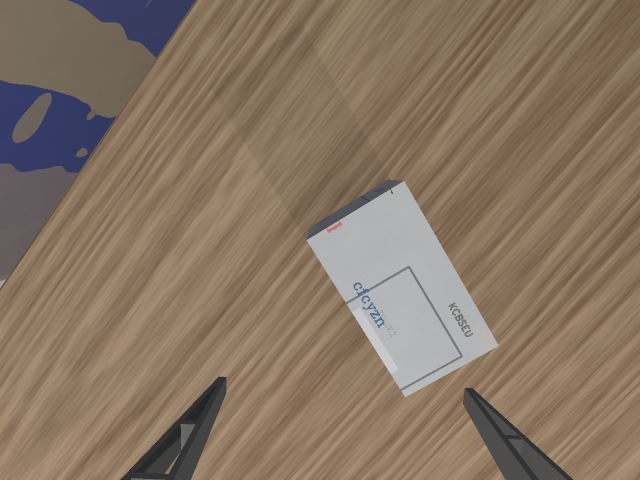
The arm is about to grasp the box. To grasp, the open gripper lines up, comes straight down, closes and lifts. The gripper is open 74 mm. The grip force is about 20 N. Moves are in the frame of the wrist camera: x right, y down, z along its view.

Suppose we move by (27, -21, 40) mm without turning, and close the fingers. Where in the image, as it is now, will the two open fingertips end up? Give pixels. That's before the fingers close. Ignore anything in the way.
(314, 297) and (493, 305)

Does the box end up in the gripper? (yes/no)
no
